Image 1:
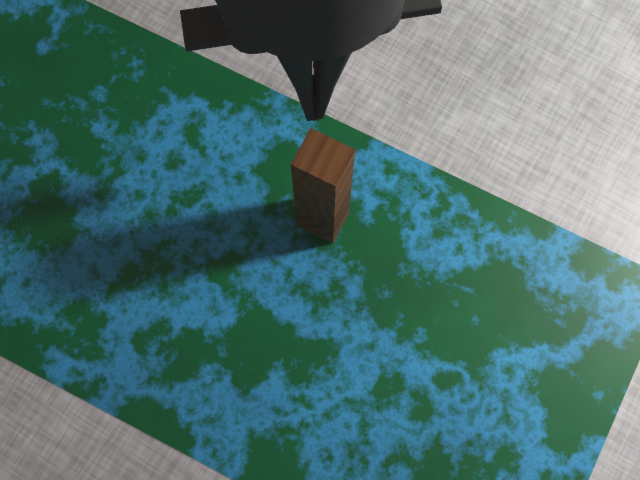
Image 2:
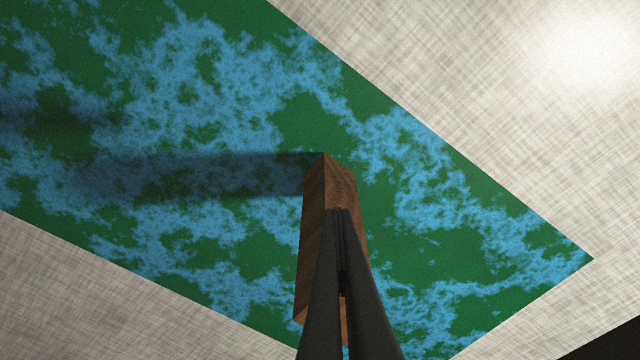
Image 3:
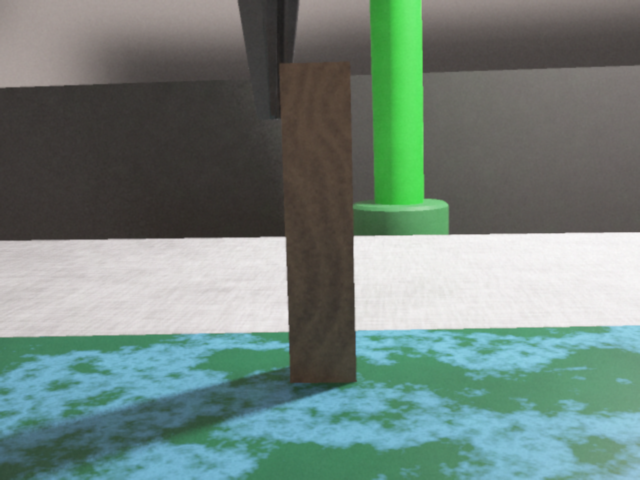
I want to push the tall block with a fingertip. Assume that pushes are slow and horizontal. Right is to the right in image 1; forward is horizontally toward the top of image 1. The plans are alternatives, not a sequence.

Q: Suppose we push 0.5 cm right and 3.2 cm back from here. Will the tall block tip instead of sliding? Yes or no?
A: Yes

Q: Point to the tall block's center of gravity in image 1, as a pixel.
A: (322, 191)

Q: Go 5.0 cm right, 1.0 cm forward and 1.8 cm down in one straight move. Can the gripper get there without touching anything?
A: Yes.
